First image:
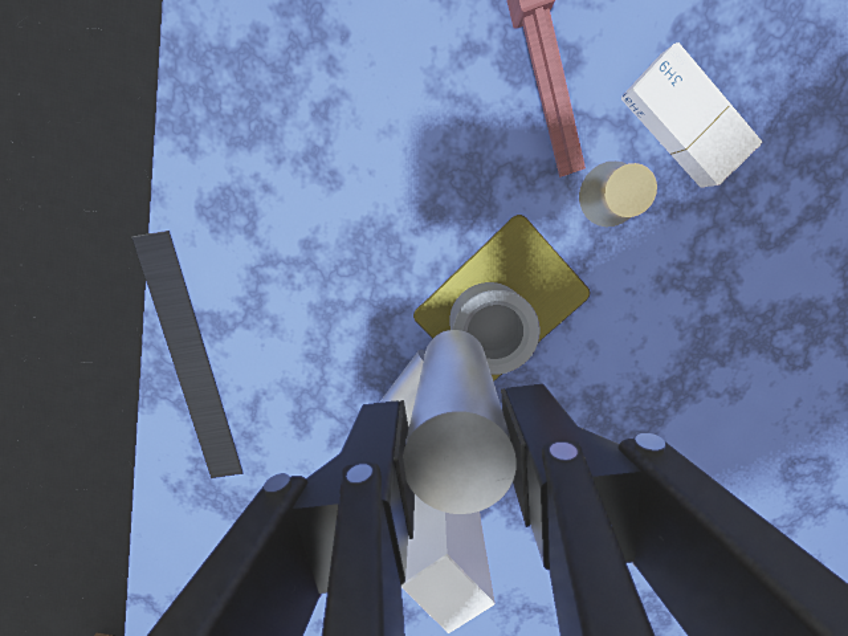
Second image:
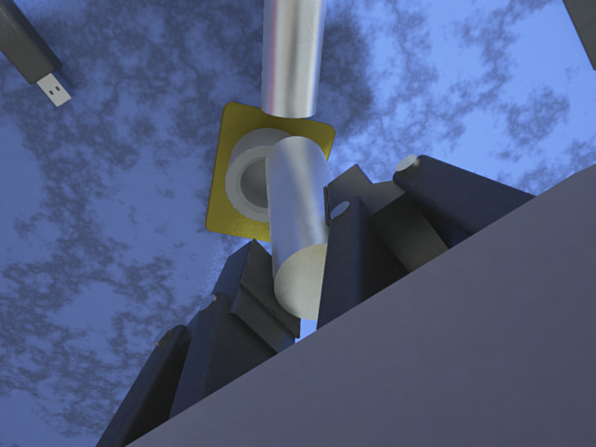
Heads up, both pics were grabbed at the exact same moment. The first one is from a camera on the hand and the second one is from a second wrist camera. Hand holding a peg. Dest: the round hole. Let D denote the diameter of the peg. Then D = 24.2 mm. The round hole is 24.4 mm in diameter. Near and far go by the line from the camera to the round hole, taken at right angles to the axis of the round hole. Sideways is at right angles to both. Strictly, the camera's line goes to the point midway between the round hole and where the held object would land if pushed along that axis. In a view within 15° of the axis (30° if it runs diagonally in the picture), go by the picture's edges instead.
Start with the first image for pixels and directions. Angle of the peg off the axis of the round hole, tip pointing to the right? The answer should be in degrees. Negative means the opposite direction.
2
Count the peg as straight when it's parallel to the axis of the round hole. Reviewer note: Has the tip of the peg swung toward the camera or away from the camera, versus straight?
The tip has swung 2° away from the camera.
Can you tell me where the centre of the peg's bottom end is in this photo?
(454, 359)
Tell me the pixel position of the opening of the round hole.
(496, 333)
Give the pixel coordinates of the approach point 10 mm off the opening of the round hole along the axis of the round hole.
(500, 340)
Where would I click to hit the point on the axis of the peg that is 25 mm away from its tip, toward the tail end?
(455, 381)
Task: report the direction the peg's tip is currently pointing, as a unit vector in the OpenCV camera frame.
[0.05, -0.20, 0.98]
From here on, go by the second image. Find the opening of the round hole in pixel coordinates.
(267, 186)
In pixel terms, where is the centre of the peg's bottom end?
(295, 165)
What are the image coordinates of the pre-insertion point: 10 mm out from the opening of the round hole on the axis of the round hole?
(267, 196)
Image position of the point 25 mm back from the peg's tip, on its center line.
(302, 194)
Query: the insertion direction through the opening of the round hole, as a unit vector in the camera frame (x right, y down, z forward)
[-0.05, -0.52, 0.85]
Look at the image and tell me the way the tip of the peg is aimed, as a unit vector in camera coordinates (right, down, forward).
[-0.10, -0.52, 0.85]
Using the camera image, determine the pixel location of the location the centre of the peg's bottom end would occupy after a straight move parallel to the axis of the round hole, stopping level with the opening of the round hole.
(294, 152)
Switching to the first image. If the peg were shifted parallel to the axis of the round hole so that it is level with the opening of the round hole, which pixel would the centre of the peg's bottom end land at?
(452, 349)
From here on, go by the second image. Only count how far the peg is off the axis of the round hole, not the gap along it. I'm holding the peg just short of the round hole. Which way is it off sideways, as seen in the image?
Right.
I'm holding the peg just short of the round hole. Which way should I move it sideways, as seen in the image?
Left.
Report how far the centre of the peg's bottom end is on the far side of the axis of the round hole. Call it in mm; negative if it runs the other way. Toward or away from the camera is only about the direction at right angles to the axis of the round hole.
-15.7
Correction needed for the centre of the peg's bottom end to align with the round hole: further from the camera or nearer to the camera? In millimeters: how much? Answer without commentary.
15.7 mm further
